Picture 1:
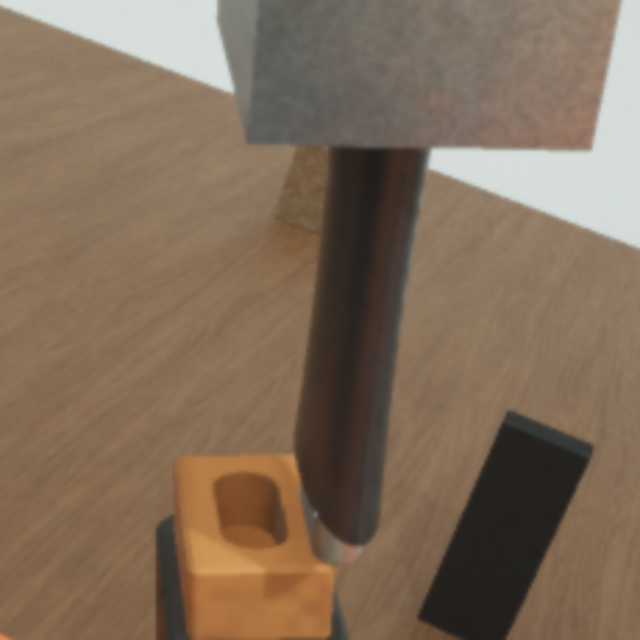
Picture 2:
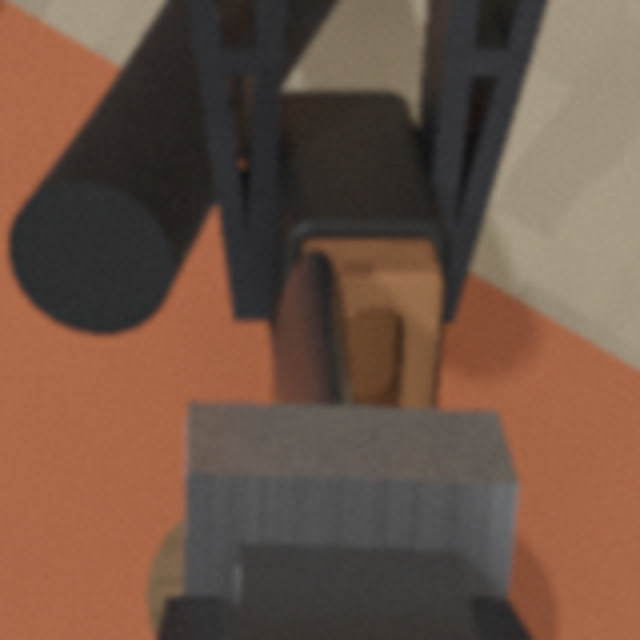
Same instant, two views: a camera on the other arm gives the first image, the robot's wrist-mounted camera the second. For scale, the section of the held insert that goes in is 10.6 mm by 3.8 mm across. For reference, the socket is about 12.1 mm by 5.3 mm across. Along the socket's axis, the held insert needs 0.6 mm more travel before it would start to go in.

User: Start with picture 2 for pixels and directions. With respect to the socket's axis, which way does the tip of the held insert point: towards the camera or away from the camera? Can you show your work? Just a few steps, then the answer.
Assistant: Tip at (306,333)
30 mm back along its center line: (327,520)
If it were straight, that would be at (340,549)
The difference has a component of 29.9 px towards the camera
At about 11.72 px/mm, that's 29.9 / 11.72 = 2.6 mm
Its rear end leans asin(2.6 / 30) = 5° that way, so its tip points away from the camera
So: Away

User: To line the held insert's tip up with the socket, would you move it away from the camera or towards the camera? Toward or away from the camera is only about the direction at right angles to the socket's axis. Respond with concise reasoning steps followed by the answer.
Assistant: Picture 2: tip at (306,333), socket at (371,370)
Picture 1: tip at (328,525), socket at (249,507)
Let g be the gap along the axis, d the offset away from picture 2's camera, and s the offset to the right in picture 2
s ≈ -4.8 mm
In picture 2 it looks -4.0 mm out along the axis: 0.53 g + 0.85 d + 0.02 s = -4.0
In picture 1 it looks -1.1 mm out along the axis: 0.86 g + 0.48 d - 0.17 s = -1.1
Solving: g = 0.5 mm, d = -4.9 mm
So: Away

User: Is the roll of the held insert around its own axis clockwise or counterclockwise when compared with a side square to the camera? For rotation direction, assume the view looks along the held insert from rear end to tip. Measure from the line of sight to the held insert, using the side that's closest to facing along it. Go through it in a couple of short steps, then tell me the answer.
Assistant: Across its tip, its midline runs from (284,332) to (328,333)
Square to the camera, that would run from (284,335) to (328,330)
So it's rolled about 9° clockwise
So: Clockwise

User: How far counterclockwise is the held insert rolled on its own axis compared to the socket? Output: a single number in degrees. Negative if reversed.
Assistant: -1

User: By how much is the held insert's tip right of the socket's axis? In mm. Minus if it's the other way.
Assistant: -4.8

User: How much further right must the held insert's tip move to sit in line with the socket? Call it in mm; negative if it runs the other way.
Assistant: 4.8
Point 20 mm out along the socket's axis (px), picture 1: (258,275)
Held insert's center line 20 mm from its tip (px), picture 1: (357,296)
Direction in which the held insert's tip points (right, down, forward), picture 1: [-0.03, 0.87, 0.50]
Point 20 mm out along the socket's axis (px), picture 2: (399,508)
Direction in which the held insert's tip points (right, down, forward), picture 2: [0.04, -0.36, 0.93]
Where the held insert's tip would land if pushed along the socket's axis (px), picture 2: (305,329)
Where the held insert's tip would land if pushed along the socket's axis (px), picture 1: (328,531)

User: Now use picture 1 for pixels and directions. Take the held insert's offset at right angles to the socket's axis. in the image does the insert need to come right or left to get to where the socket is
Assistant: left

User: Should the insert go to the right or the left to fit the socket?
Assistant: It should go to the left.

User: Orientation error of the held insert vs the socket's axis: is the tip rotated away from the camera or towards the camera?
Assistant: Away

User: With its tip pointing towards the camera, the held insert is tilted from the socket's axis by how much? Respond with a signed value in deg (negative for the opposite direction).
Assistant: -4
